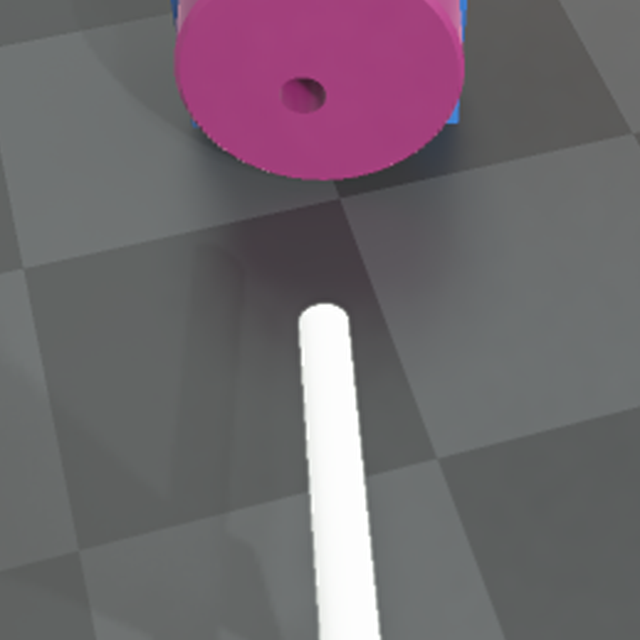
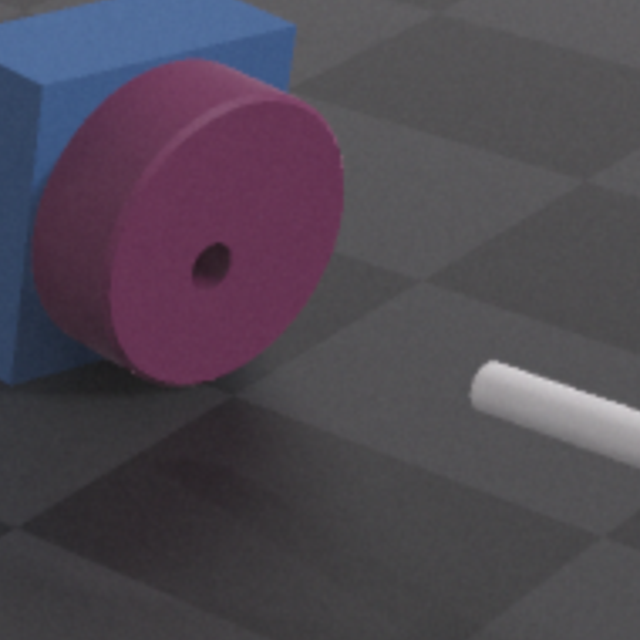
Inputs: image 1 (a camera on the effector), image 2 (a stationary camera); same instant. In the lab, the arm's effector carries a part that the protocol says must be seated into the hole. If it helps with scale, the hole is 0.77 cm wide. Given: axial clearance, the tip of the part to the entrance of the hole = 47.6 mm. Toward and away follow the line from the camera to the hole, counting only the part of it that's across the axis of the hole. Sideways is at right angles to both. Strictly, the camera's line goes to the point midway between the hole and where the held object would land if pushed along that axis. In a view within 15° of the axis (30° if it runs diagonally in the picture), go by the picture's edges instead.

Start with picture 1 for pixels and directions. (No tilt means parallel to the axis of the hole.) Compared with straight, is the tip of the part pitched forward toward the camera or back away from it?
The tip is pitched back away from the camera.
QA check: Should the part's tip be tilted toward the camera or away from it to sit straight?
The tip should be tilted 7° toward the camera.
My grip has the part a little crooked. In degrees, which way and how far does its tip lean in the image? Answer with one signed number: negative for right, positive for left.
3°
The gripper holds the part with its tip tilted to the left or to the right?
The tip is tilted to the left.
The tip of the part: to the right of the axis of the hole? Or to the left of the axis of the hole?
right
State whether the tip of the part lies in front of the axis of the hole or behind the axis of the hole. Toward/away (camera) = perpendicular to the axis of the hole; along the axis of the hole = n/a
in front
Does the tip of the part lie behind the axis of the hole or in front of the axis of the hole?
in front
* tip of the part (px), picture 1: (323, 321)
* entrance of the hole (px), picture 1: (302, 95)
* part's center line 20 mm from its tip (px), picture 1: (332, 430)
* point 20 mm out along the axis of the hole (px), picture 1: (301, 186)
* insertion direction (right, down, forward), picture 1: [-0.03, -0.87, 0.50]
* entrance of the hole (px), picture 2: (211, 267)
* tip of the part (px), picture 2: (487, 386)
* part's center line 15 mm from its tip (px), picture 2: (585, 421)
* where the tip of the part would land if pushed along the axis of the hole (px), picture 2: (230, 251)
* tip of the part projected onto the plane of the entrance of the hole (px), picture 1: (322, 86)
